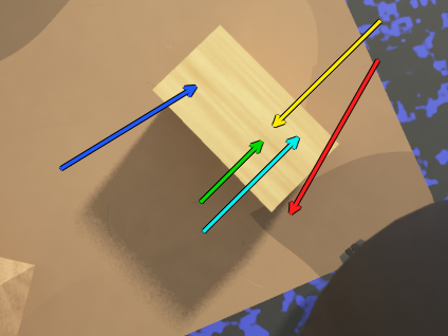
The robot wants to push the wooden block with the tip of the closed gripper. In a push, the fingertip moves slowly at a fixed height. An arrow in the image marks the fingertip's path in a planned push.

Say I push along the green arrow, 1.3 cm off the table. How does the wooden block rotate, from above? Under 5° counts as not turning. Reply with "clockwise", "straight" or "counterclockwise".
counterclockwise
